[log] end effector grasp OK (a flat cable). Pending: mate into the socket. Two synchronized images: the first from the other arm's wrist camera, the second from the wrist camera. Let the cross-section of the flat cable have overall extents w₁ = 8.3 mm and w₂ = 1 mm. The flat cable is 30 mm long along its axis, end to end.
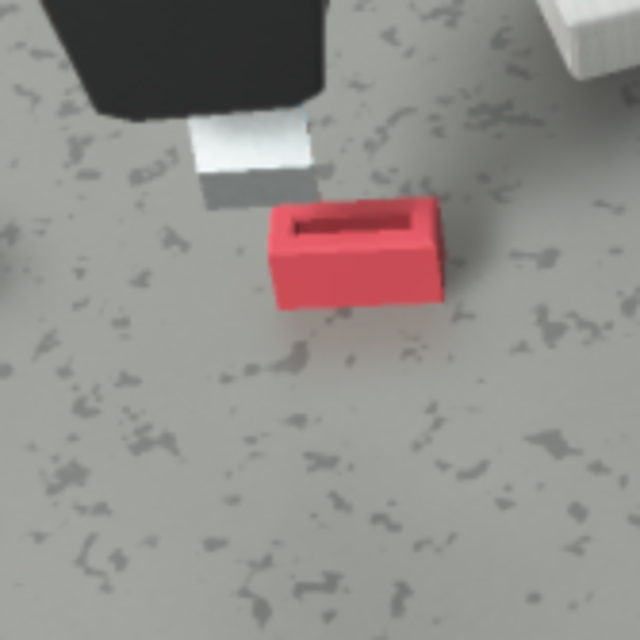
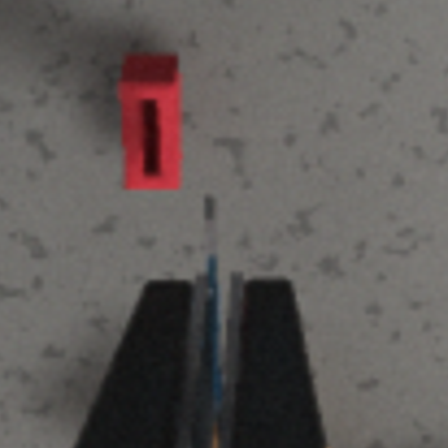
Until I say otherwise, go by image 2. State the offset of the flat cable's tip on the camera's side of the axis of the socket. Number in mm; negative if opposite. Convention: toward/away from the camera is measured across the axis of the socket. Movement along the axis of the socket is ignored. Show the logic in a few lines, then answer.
Image 2: tip at (210, 231), socket at (149, 139)
Image 1: tip at (262, 202), socket at (352, 221)
Let g be the gap along the axis, d the offset away from image 2's camera, and s the offset to the right in image 2
s ≈ 6.7 mm
In image 2 it looks 8.2 mm out along the axis: 0.53 g + 0.85 d - 0.04 s = 8.2
In image 1 it looks 2.5 mm out along the axis: 0.72 g + 0.17 d - 0.67 s = 2.5
Solving: g = 8.6 mm, d = 4.6 mm
Answer: -4.6
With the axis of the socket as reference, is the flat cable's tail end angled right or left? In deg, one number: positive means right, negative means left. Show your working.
Tip at (210, 231)
20 mm back along its center line: (217, 366)
If it were straight, that would be at (204, 369)
The difference has a component of 11.9 px right
At about 11.86 px/mm, that's 11.9 / 11.86 = 1.0 mm
Its tail end leans asin(1.0 / 20) = 3° that way, so its tip points left
Answer: +3
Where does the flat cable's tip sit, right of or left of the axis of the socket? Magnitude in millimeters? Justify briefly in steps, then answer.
Tip at (210, 231), socket at (149, 139)
Gap along the axis ≈ 8.5 mm
Pushed straight in, it lands at (213, 182)
Its miss has a component of 66.5 px right
Scale that way ≈ 9.88 px/mm
Offset = 66.5 / 9.88 = 6.7 mm
Answer: right, 6.7 mm
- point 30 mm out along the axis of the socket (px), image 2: (126, 332)
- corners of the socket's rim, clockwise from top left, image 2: (140, 101), (156, 101), (159, 176), (143, 176)
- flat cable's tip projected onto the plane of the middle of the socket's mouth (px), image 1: (278, 283)
